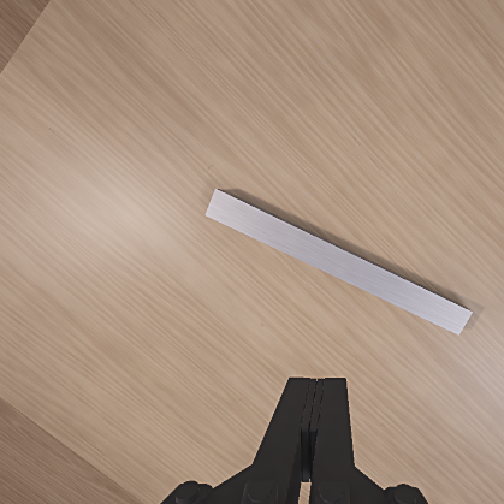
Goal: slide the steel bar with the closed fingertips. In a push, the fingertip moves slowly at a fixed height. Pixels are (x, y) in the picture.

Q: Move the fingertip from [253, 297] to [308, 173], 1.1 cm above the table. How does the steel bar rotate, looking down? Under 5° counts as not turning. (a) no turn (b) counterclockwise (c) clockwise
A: c
